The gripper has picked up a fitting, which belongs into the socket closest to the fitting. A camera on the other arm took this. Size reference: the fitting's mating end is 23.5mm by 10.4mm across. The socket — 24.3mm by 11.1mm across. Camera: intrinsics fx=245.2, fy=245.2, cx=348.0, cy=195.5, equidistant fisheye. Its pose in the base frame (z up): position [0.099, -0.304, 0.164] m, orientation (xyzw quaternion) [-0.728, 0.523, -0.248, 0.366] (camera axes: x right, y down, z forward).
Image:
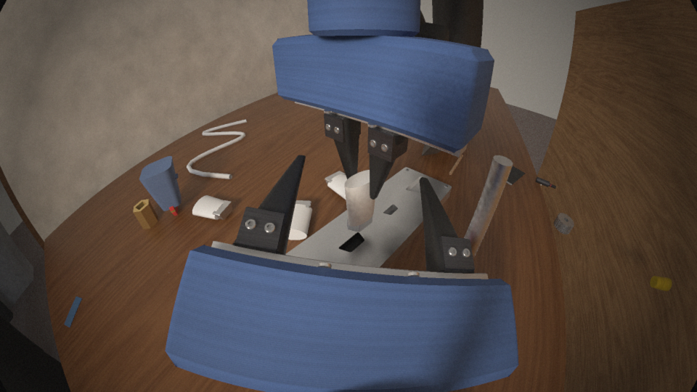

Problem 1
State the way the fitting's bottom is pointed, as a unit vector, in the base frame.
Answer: [-0.07, -0.02, -1.00]

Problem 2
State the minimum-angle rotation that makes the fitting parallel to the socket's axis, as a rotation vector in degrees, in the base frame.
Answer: [1, -4, 0]

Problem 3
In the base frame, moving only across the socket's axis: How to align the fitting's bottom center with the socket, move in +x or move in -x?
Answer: -x

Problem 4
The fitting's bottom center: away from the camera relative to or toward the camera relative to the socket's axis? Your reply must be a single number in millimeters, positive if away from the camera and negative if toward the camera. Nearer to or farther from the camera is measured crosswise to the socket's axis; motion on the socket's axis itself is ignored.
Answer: 8.5

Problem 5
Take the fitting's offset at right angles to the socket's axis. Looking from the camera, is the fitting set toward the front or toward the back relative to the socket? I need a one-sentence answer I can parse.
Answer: It is set toward the back.
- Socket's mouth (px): [353, 242]
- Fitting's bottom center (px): [361, 224]
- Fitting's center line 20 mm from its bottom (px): [361, 204]
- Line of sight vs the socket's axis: 42°
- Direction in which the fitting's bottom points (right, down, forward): [0.02, 0.83, 0.55]
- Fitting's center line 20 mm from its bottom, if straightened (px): [361, 205]
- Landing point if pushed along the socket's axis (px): [361, 235]
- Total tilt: 4°
